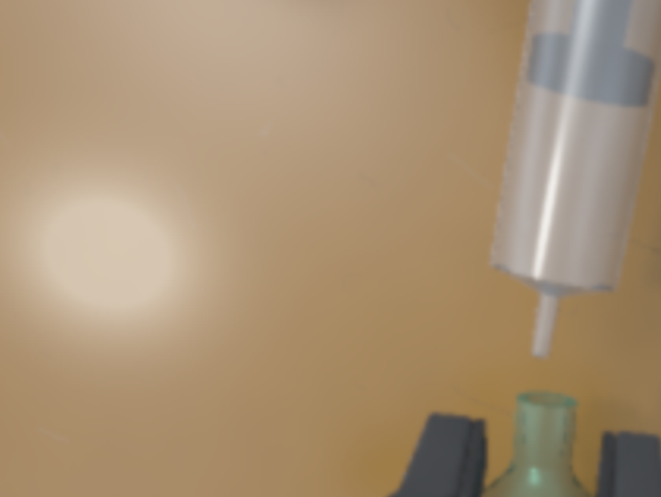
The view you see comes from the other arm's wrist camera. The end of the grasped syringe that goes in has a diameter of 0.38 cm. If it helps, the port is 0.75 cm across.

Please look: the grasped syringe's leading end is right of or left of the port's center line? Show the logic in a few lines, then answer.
Tip at x=539, y=355, port at x=547, y=399
Gap along the axis ≈ 7.6 mm
Pushed straight in, it lands at x=536, y=398
Its miss has a component of 10.7 px left
Scale that way ≈ 5.65 px/mm
Offset = 10.7 / 5.65 = 1.9 mm
Answer: left
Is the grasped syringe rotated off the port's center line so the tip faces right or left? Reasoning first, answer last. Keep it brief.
Tip at x=539, y=355
50 mm back along its center line: x=596, y=39
If it were straight, that would be at x=564, y=31
The difference has a component of 32.9 px right
At about 6.46 px/mm, that's 32.9 / 6.46 = 5.1 mm
Its back end leans asin(5.1 / 50) = 6° that way, so its tip points left
Answer: left
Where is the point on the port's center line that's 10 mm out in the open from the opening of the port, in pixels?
x=551, y=342
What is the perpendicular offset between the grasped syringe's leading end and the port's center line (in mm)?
1.9 mm
